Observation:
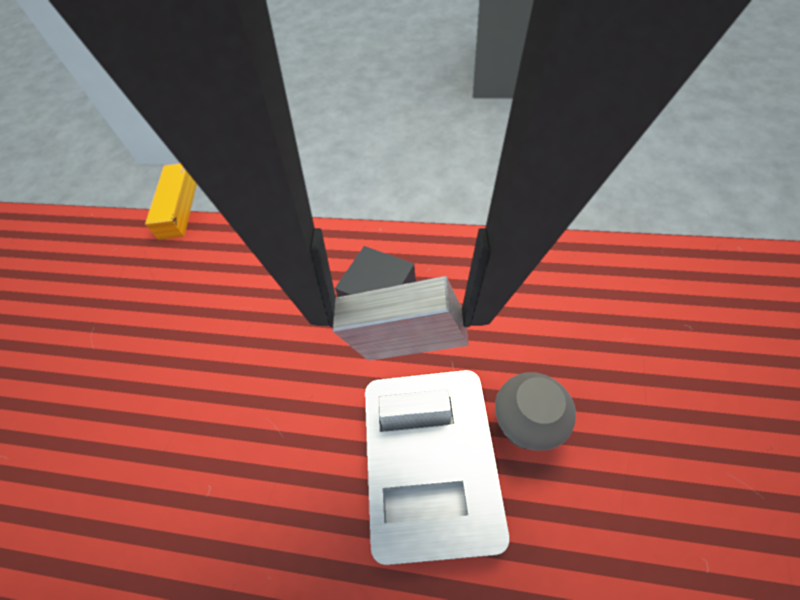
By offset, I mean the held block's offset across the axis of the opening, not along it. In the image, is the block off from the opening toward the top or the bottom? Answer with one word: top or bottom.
top
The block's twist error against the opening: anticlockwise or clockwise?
The twist error is clockwise.
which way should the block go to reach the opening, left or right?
left
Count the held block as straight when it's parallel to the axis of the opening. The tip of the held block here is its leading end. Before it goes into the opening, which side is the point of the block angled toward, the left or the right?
It's angled toward the right.
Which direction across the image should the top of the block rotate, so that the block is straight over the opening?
Right
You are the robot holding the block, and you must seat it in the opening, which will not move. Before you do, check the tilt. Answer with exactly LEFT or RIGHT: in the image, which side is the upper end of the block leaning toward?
LEFT
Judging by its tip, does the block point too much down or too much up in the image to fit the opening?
up
